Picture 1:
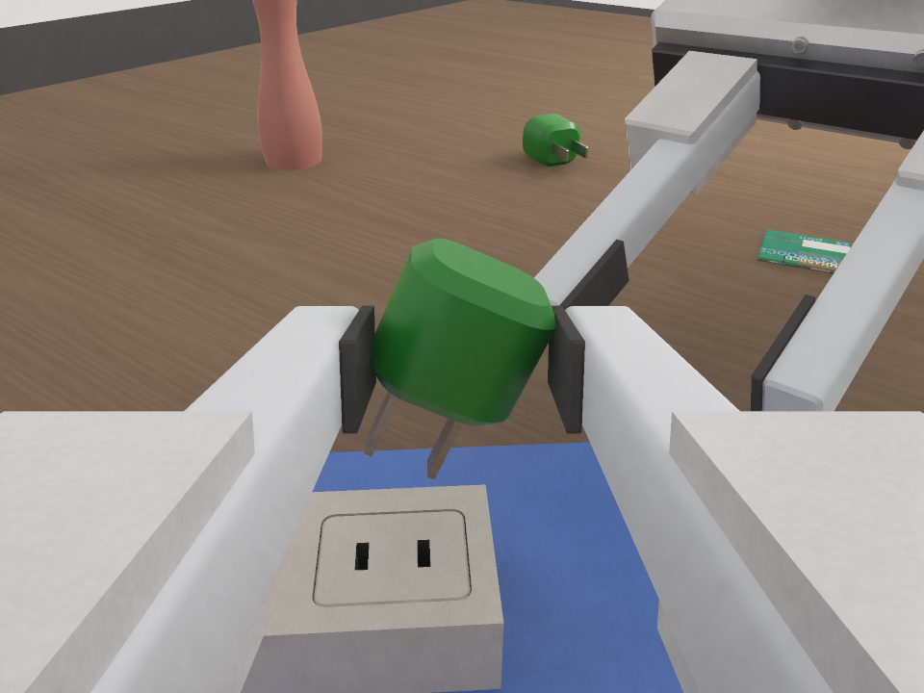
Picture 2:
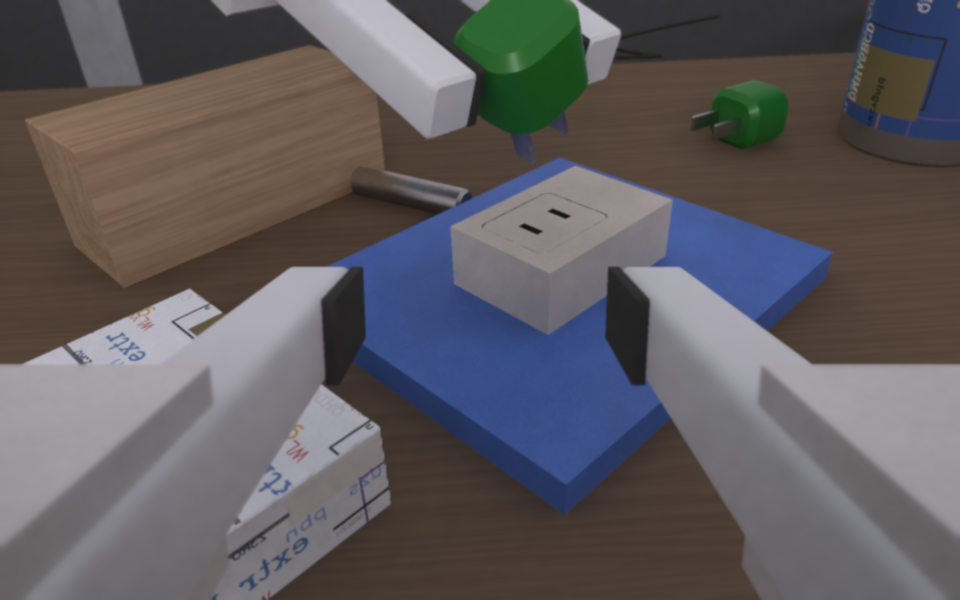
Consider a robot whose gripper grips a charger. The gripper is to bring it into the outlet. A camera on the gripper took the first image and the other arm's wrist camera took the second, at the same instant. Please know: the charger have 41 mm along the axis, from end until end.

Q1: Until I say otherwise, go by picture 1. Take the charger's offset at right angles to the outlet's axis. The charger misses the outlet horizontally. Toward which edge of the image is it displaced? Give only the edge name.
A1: right

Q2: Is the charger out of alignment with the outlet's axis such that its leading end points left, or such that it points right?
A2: left

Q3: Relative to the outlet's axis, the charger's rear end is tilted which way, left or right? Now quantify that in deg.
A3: right, 25°

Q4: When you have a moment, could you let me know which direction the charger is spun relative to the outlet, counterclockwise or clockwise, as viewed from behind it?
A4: Clockwise

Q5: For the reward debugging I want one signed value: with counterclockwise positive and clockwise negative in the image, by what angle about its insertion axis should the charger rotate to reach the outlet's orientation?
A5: 4°

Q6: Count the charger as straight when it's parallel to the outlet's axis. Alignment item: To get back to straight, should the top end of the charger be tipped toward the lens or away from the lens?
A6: The top end should be tipped 7° toward the lens.

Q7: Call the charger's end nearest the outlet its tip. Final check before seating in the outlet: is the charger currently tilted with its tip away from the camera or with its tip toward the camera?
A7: It is tilted with its tip 7° toward the camera.
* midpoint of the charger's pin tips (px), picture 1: (399, 459)
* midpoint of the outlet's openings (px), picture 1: (392, 554)
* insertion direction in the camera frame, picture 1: [0.00, 0.85, 0.53]
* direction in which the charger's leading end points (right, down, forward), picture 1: [-0.41, 0.84, 0.35]
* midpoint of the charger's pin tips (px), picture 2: (542, 144)
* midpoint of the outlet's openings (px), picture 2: (545, 221)
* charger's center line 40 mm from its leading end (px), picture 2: (513, 21)
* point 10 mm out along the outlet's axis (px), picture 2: (545, 190)
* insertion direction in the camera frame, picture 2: [0.03, 0.82, 0.57]
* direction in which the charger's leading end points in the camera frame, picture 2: [0.23, 0.51, 0.83]
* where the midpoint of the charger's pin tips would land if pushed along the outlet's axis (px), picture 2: (541, 224)
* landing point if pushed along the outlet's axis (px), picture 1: (404, 551)

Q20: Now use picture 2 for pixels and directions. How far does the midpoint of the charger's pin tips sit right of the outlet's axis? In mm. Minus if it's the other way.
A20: -1.1

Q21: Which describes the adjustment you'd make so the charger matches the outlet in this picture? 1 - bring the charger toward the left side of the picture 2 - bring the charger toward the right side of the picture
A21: 2
